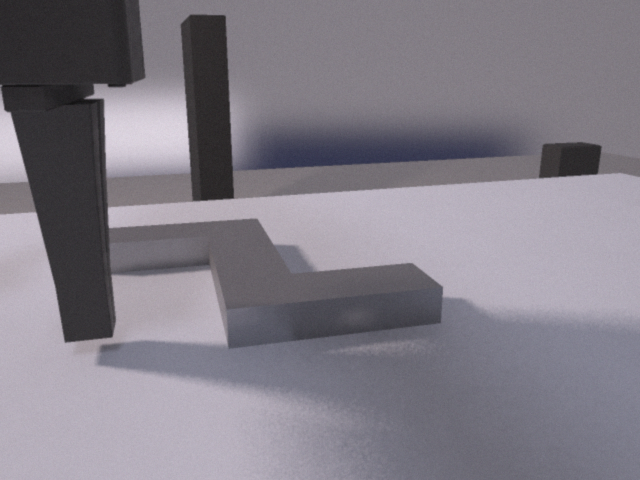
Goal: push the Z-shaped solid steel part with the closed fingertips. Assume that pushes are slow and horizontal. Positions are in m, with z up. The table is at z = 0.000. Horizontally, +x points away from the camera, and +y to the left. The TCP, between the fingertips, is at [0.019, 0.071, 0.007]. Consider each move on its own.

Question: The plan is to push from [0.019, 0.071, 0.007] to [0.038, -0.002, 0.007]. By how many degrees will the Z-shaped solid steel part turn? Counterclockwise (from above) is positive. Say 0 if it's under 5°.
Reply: 24

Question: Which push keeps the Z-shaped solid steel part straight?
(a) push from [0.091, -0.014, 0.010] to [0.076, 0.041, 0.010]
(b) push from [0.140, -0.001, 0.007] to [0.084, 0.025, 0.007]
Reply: (a)

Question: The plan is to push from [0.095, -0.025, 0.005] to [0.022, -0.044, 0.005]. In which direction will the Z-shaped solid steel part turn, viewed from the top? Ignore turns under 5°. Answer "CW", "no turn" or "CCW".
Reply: CW

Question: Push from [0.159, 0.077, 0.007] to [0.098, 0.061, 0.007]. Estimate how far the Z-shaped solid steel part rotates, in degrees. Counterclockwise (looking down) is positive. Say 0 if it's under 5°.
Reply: 11

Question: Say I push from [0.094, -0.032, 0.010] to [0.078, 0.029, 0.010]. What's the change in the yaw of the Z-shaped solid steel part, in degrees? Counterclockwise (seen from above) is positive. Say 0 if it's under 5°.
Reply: 0

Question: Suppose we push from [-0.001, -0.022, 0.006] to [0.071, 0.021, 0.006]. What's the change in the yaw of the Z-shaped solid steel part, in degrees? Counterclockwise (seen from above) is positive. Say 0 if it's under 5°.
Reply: 0

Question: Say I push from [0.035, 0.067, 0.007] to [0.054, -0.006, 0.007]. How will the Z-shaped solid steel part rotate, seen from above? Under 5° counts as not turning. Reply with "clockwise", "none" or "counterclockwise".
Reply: counterclockwise

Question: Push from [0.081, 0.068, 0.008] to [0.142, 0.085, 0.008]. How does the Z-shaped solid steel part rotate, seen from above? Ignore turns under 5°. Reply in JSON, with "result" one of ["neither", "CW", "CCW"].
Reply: {"result": "CW"}

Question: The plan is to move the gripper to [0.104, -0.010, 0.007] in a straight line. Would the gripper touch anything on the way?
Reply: Yes

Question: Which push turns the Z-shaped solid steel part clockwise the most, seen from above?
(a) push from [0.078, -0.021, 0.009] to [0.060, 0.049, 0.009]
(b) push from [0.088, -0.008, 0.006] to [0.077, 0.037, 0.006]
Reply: (a)

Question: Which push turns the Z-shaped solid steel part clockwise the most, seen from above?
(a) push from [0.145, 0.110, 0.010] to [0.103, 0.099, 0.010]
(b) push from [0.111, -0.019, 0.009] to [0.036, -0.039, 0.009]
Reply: (b)

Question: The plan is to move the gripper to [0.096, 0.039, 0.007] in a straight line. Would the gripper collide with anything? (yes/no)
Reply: yes

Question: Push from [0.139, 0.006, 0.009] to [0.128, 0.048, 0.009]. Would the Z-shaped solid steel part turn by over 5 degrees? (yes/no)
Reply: yes
